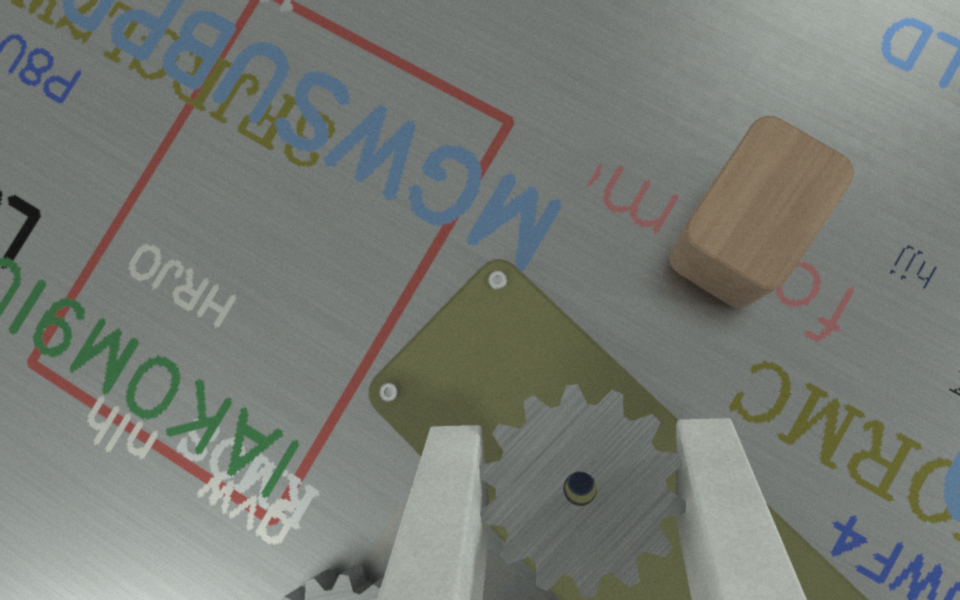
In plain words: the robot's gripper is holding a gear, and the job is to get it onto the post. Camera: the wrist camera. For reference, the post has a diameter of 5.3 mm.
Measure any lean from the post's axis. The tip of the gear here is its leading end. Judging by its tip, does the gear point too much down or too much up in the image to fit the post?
down

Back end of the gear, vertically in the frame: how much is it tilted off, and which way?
3°, up

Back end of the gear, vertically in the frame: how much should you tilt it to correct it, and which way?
3°, down
